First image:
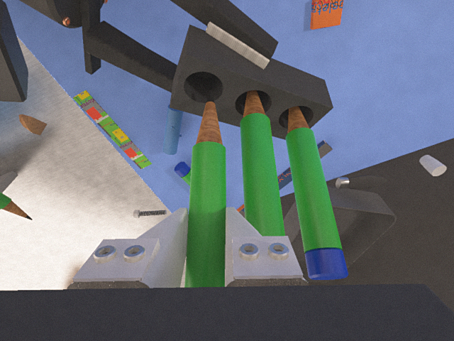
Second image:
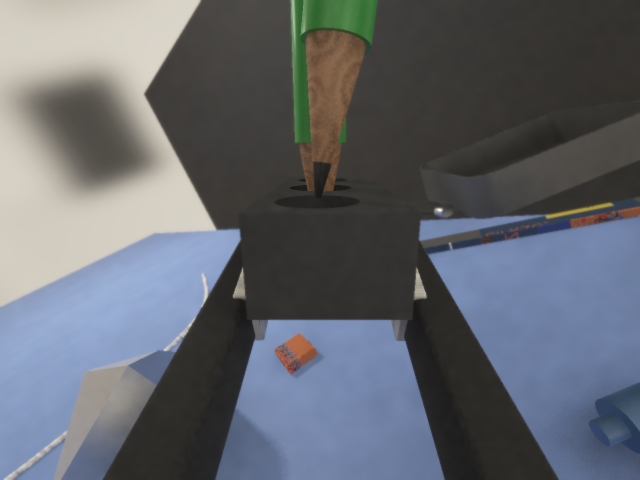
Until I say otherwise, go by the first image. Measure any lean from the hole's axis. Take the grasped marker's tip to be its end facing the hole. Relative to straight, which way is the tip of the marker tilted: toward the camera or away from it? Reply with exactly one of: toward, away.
toward
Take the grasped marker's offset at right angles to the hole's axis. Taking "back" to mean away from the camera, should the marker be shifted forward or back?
forward
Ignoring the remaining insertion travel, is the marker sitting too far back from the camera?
Yes.
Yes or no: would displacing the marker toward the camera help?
Yes
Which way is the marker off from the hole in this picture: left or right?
right
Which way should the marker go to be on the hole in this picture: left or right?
left
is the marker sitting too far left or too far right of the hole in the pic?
too far right
